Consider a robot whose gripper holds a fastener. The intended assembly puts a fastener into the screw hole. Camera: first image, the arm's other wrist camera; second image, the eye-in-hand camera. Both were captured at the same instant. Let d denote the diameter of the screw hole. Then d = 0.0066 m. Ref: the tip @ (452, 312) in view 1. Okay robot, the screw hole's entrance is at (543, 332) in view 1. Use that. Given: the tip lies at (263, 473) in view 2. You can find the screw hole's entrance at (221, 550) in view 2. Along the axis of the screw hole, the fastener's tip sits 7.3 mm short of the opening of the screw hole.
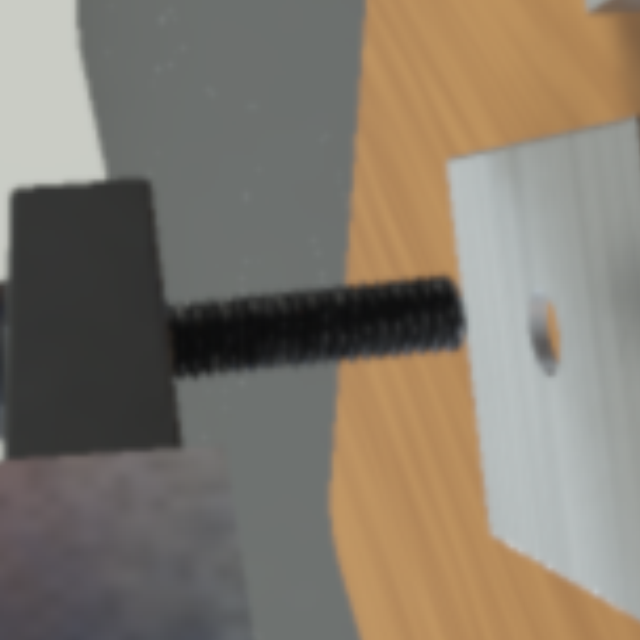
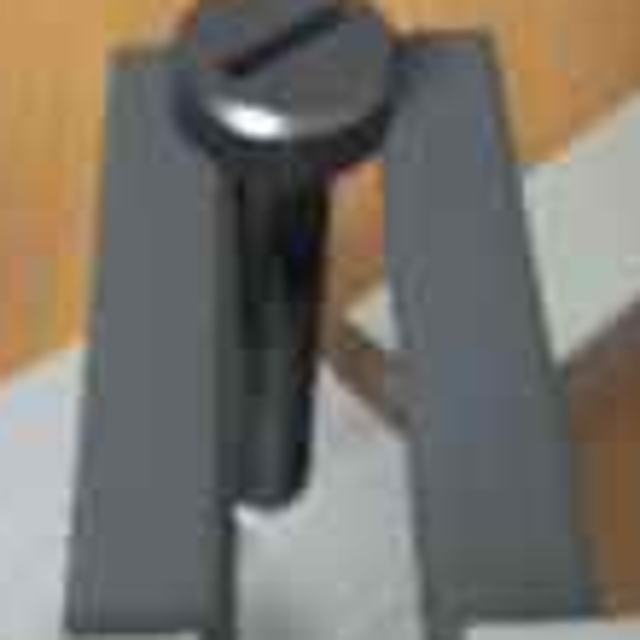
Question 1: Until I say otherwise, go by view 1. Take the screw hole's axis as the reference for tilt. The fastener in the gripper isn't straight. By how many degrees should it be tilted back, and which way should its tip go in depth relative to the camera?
5.2°, tip toward the camera
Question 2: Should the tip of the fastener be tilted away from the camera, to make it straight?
No
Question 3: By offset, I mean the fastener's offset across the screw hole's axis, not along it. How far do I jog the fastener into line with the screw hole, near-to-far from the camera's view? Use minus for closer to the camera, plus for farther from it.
+1.8 mm
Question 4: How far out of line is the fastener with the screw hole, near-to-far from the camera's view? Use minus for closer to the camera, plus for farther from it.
-1.8 mm
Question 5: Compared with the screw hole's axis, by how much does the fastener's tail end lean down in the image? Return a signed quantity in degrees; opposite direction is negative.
1.1
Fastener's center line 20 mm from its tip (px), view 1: (190, 339)
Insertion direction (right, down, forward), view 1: [1.00, -0.08, 0.03]
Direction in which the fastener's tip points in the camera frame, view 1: [0.99, -0.08, 0.12]
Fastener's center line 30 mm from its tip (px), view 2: (281, 133)
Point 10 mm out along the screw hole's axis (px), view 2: (217, 444)
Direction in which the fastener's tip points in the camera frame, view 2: [-0.02, 0.79, 0.62]
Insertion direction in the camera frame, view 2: [0.02, 0.83, 0.55]
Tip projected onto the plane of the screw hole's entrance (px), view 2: (264, 549)
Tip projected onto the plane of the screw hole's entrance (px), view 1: (547, 304)
